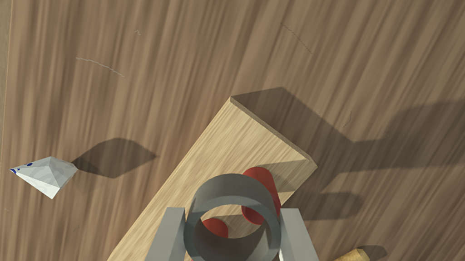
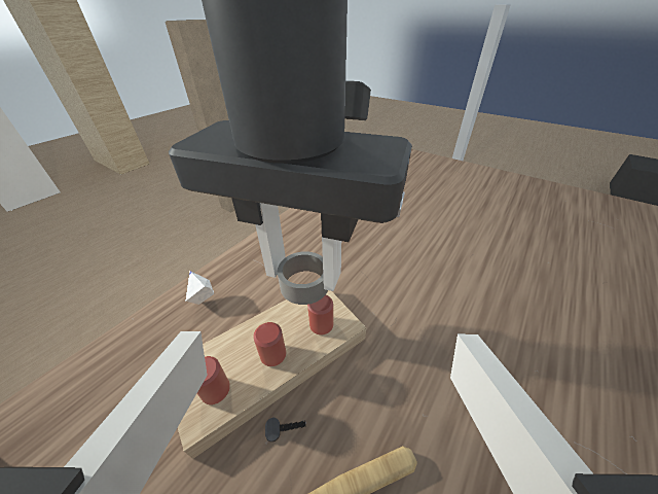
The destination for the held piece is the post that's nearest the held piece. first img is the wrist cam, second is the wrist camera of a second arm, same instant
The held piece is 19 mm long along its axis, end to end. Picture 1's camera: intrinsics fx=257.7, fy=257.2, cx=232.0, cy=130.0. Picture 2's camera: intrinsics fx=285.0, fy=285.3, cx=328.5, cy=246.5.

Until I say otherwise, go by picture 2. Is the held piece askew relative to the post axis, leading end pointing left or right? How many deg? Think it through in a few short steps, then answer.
Leading end at (304, 285)
10 mm back along its center line: (304, 276)
If it were straight, that would be at (304, 276)
The difference has a component of 0.0 px right
At about 1.25 px/mm, that's 0.0 / 1.25 = 0.0 mm
Its back end leans asin(0.0 / 10) = 0° that way
Final answer: 0°
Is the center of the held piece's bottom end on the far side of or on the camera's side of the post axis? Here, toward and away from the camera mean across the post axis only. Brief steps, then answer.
Picture 2: leading end at (304, 285), post at (320, 302)
Picture 1: leading end at (232, 210), post at (261, 210)
Let g be the gap along the axis, d the offset away from picture 2's camera, and s the offset to the right in picture 2
s ≈ -11.6 mm
In picture 2 it looks 14.5 mm out along the axis: 0.62 g + 0.78 d + 0.03 s = 14.5
In picture 1 it looks -1.9 mm out along the axis: 0.57 g - 0.8 d - 0.18 s = -1.9
Solving: g = 9.3 mm, d = 11.6 mm
Final answer: far side
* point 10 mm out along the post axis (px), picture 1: (263, 222)
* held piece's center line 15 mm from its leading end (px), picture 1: (232, 231)
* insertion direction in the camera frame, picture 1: [0.01, -0.30, 0.95]
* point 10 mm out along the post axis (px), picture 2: (320, 294)
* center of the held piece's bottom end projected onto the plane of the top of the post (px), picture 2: (305, 292)
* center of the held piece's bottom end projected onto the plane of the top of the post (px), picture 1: (232, 200)
